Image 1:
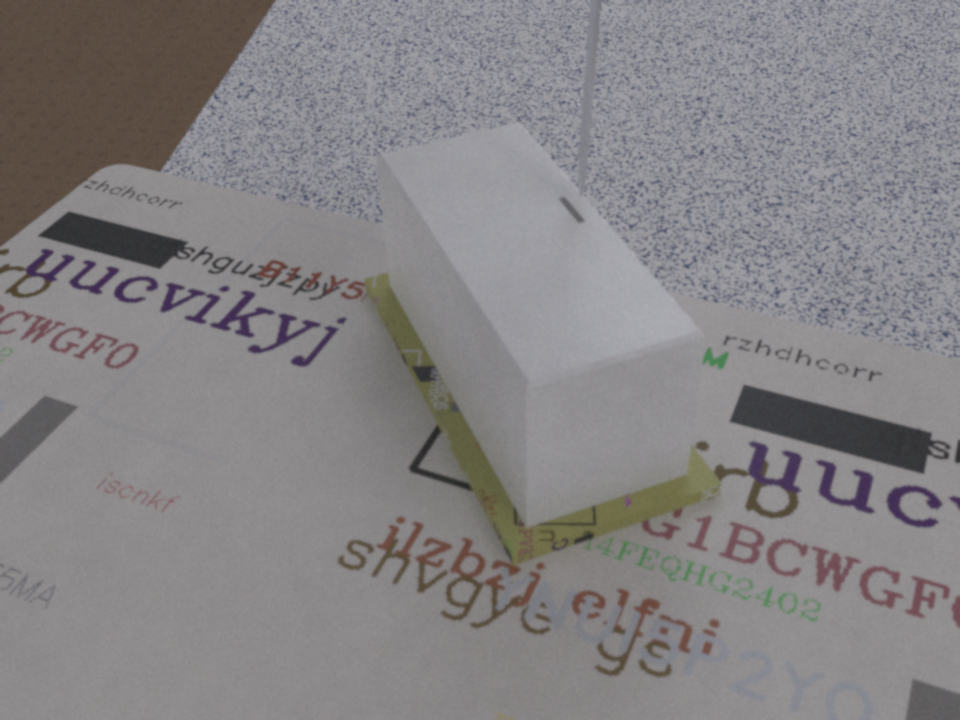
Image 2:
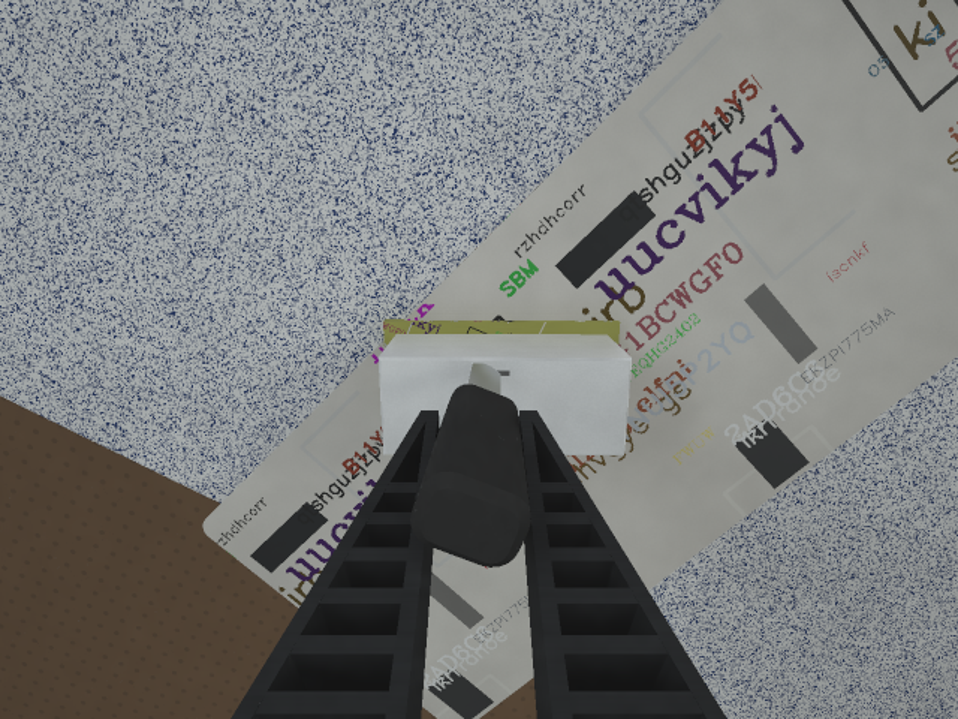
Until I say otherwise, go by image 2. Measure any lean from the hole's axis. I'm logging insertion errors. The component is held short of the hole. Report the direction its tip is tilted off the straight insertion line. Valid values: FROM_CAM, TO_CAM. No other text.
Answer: FROM_CAM
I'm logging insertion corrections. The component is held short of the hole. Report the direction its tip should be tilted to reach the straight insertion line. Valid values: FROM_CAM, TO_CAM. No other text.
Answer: TO_CAM
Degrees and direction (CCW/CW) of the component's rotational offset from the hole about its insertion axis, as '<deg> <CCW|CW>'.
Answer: 21.2 CW
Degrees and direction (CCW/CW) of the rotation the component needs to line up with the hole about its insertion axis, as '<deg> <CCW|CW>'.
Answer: 21.2 CCW
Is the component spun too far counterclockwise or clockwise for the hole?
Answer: Clockwise
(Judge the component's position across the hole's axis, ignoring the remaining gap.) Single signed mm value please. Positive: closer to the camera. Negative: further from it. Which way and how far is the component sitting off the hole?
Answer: 4
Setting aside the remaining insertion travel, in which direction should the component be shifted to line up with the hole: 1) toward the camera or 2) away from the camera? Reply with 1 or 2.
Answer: 2
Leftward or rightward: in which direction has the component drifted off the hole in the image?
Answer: Leftward
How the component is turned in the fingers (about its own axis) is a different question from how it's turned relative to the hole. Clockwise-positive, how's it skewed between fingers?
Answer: +21.3°
